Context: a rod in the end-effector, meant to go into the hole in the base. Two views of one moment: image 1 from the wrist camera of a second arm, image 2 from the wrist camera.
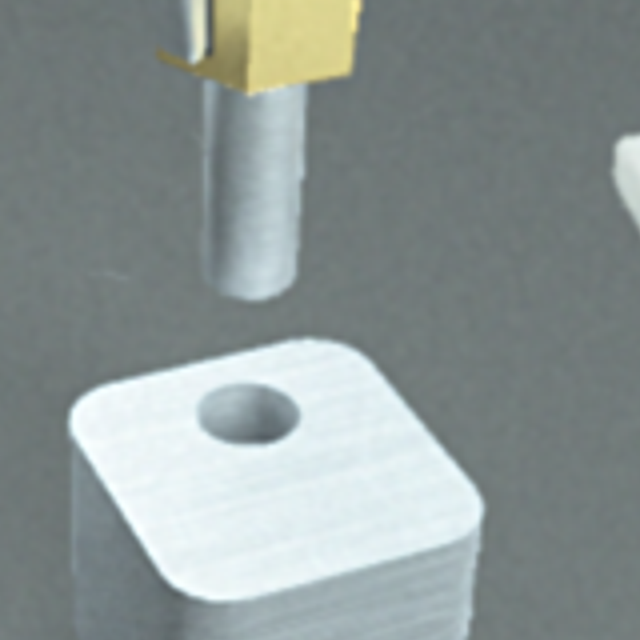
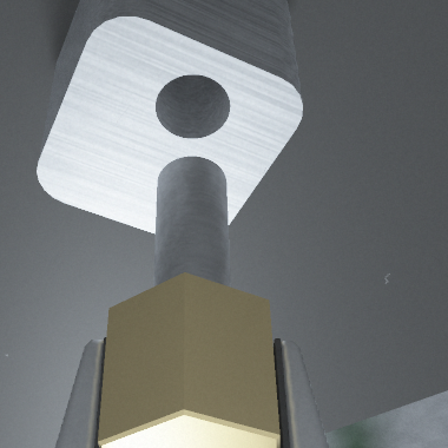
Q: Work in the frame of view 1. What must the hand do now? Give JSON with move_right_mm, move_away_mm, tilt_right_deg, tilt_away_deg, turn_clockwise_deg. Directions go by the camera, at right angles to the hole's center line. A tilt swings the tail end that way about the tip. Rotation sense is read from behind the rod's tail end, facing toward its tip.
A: {"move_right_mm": 0.7, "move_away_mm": -0.3, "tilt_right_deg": 0, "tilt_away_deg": 0, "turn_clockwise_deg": 0}
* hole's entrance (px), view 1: (247, 413)
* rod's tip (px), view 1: (248, 277)
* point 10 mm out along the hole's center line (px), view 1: (249, 358)
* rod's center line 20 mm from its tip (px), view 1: (253, 154)
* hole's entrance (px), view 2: (192, 107)
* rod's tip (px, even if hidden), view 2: (191, 180)
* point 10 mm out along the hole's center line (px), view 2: (192, 137)
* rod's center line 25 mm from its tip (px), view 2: (191, 276)
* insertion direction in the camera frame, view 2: [0.01, -0.79, 0.61]
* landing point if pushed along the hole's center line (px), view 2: (191, 104)
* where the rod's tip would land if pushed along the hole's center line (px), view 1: (243, 412)
